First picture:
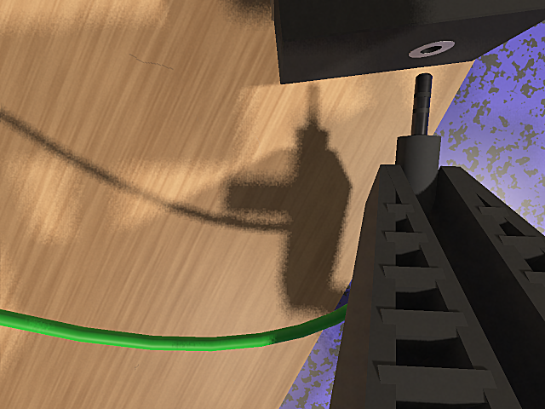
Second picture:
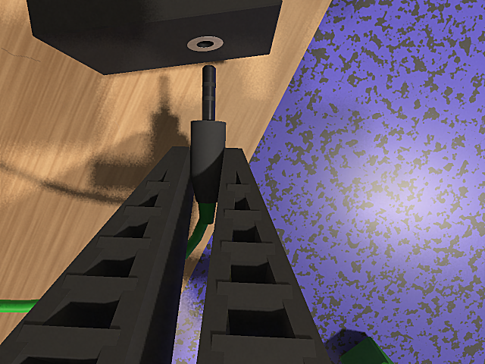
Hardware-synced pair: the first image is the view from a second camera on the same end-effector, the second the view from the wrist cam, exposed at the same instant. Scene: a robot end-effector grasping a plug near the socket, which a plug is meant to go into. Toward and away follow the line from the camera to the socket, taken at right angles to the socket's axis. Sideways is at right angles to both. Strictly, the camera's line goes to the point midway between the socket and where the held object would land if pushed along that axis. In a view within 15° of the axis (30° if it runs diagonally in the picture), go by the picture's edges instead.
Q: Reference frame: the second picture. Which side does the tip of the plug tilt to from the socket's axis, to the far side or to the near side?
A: near side
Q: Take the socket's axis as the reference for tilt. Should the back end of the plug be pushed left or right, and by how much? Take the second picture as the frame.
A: Right, 8°
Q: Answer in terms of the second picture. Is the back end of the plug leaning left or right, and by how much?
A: Left, 8°
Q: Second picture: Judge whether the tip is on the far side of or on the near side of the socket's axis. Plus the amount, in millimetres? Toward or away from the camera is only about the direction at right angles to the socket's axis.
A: 3.6 mm to the far side
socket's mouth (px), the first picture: (430, 49)
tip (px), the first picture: (424, 74)
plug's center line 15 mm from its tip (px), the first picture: (418, 141)
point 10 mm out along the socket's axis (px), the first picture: (433, 97)
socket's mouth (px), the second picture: (205, 44)
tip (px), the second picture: (209, 66)
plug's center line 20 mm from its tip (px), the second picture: (208, 145)
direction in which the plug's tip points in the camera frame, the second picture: [0.03, -0.99, -0.12]
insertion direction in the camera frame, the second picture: [-0.11, -0.99, -0.10]
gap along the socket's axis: 4.1 mm
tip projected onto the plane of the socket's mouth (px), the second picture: (207, 49)
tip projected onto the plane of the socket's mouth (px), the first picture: (423, 55)
